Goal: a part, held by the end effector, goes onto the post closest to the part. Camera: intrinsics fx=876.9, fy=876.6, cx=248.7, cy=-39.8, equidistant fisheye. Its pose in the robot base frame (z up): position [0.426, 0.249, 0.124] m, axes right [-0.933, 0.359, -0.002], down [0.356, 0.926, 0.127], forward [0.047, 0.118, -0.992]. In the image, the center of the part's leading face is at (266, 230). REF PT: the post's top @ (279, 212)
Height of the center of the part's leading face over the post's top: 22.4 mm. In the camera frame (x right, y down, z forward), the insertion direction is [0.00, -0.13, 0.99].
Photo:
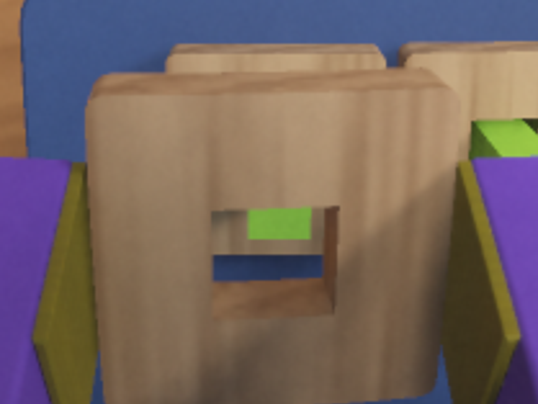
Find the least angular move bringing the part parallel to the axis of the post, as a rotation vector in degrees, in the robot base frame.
[2, 4, 0]

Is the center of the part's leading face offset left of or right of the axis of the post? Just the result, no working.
left

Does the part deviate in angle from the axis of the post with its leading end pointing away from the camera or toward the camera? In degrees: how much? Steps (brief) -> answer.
If it were straight, the part would be seen about 25° from end-on
It's seen about 26° from end-on
Its rear end leans 26 - 25 = 1° away from the camera, so its leading end points toward the camera
Final answer: 1° toward

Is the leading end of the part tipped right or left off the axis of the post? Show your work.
Leading end at (266, 230)
10 mm back along its center line: (280, 286)
If it were straight, that would be at (269, 286)
The difference has a component of 10.8 px right
At about 13.56 px/mm, that's 10.8 / 13.56 = 0.8 mm
Its rear end leans asin(0.8 / 10) = 5° that way, so its leading end points left
Final answer: left

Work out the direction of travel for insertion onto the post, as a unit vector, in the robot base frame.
[0.00, 0.00, -1.00]

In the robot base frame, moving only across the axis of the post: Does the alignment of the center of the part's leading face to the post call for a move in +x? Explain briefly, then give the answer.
Move right ≈ 1.3 mm, along [-0.95, 0.30, 0.00]
Move away from the camera ≈ 8.2 mm, along [0.30, 0.95, 0.00]
x: 1.3 × -0.95 + 8.2 × 0.3 = 1.2 mm
Final answer: yes

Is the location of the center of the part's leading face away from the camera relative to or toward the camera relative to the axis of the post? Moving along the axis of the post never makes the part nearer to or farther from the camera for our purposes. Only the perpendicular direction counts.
toward
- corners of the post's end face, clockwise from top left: (248, 183), (311, 183), (310, 239), (248, 239)
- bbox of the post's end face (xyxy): [248, 183, 311, 239]
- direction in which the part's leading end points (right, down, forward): [-0.08, -0.13, 0.99]
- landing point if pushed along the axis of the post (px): (263, 143)
